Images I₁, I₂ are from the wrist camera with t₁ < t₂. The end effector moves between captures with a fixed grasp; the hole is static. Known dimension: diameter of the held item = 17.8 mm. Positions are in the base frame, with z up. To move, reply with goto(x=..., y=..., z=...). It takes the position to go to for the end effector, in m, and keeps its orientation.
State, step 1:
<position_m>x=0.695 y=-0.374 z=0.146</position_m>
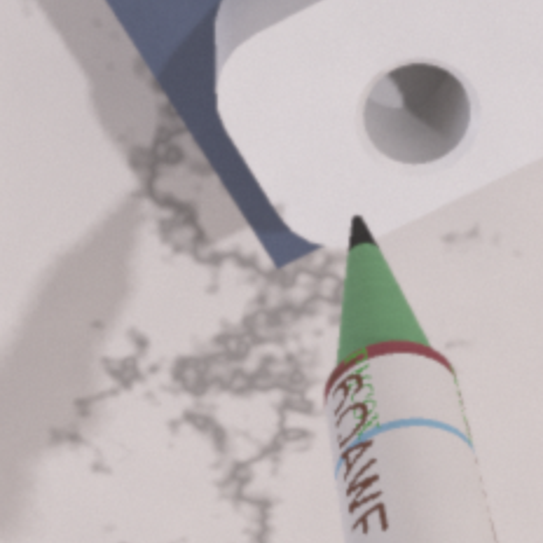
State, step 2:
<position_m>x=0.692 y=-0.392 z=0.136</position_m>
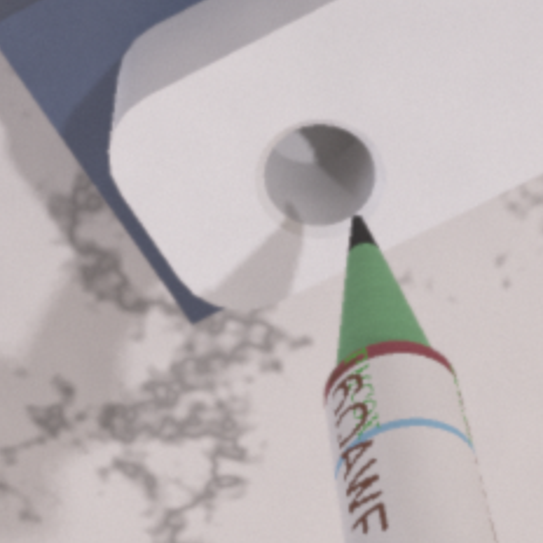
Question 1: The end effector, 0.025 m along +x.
goto(x=0.717, y=-0.392, z=0.136)
